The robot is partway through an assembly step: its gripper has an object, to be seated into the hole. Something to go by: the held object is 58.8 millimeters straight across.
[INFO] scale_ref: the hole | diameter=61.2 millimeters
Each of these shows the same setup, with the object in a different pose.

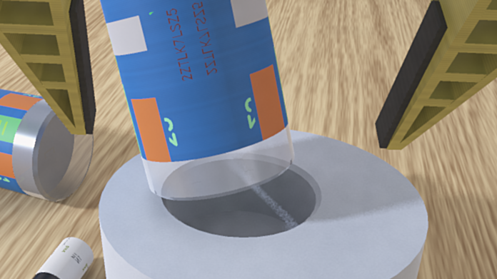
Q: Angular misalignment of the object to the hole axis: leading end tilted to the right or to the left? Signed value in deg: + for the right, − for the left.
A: 12.9
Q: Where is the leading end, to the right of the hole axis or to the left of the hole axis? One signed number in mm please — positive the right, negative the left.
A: -7
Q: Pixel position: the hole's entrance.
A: [240, 190]
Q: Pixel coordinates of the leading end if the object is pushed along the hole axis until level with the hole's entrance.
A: [221, 193]

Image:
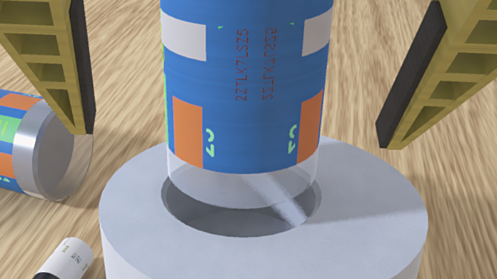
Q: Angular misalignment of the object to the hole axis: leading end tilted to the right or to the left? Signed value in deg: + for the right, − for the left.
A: 0.0
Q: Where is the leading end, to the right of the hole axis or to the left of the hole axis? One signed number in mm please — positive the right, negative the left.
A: 0
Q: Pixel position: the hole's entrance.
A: [240, 190]
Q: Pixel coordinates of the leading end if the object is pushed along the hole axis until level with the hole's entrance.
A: [240, 190]
